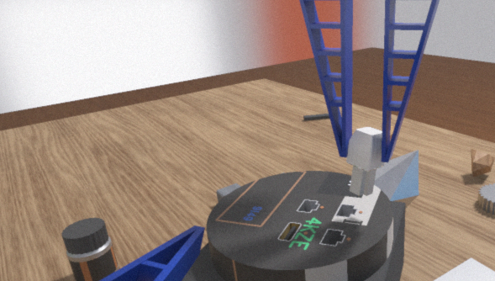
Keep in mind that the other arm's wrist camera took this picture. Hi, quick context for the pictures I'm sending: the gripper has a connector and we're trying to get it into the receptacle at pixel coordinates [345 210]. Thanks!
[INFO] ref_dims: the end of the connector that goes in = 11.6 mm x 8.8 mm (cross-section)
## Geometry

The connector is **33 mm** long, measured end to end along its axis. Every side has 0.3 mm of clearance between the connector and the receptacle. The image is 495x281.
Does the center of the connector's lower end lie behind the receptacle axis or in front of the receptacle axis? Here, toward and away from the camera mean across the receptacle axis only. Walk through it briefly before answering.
Tip at [361, 191], receptacle at [345, 210]
Gap along the axis ≈ 15.4 mm
Pushed straight in, it lands at [361, 216]
Its miss has a component of 6.4 px toward the viewer
Scale that way ≈ 0.98 px/mm
Offset = 6.4 / 0.98 = 6.5 mm
Answer: In front
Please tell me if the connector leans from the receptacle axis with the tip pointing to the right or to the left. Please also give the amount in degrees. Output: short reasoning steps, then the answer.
Tip at [361, 191]
30 mm back along its center line: [369, 136]
If it were straight, that would be at [360, 137]
The difference has a component of 9.1 px to the right
At about 2.02 px/mm, that's 9.1 / 2.02 = 4.5 mm
Its top leans asin(4.5 / 30) = 9° that way, so its tip points to the left
Answer: Left, 9 degrees
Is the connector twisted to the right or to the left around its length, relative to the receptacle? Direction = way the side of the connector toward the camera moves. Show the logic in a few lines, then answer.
Across its tip, its midline runs from [354, 188] to [367, 194]
Matched to the receptacle, that would run from [353, 189] to [369, 193]
So it's rolled about 26° to the left
Answer: Left
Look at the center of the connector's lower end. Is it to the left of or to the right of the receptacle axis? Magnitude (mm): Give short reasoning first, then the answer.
Tip at [361, 191], receptacle at [345, 210]
Gap along the axis ≈ 15.4 mm
Pushed straight in, it lands at [361, 216]
Its miss has a component of 16.1 px to the right
Scale that way ≈ 1.85 px/mm
Offset = 16.1 / 1.85 = 8.7 mm
Answer: Right, 8.7 mm
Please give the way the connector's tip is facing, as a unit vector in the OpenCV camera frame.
[-0.11, 0.94, 0.31]
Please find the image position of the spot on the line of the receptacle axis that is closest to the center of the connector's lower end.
[344, 185]
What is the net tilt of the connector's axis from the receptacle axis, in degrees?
9 degrees
